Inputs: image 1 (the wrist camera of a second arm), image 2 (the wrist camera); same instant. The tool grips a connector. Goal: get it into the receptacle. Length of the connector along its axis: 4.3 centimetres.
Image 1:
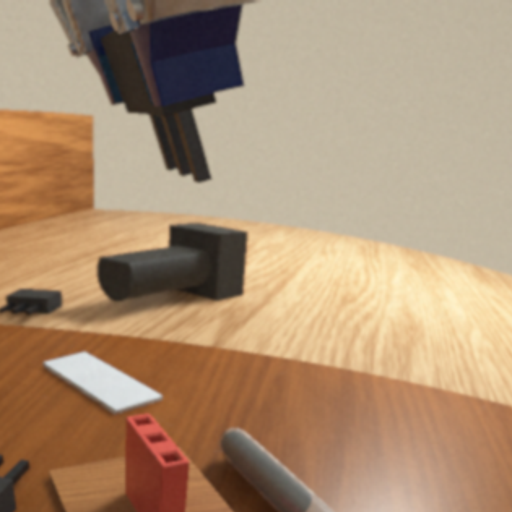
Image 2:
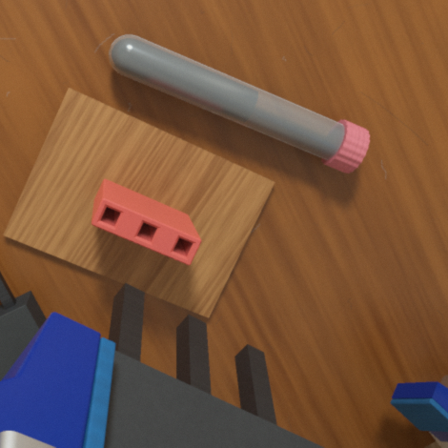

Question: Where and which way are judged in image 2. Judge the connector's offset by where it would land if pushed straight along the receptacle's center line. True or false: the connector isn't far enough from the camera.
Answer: True
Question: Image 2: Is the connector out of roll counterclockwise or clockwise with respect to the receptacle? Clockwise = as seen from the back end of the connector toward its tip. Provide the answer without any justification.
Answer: Clockwise
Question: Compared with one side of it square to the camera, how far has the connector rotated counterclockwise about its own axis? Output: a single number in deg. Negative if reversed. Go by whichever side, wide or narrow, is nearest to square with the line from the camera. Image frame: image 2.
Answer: -36
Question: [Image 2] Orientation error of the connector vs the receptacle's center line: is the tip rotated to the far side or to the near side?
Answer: Near side
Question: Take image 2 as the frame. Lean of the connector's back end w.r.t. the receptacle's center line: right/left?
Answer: Left
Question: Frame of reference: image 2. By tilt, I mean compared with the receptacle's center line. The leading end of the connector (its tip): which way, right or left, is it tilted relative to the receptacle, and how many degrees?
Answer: Right, 10°
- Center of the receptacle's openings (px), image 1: (155, 437)
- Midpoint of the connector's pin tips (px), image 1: (187, 173)
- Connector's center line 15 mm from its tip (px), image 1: (171, 122)
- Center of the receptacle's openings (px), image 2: (147, 232)
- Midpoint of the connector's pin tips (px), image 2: (191, 325)
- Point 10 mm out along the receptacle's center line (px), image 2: (149, 242)
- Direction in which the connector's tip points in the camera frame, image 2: [-0.01, -0.47, 0.88]
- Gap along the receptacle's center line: 80.5 mm
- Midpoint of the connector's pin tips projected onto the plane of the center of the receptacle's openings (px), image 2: (155, 209)
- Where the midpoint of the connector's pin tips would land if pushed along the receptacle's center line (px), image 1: (176, 432)
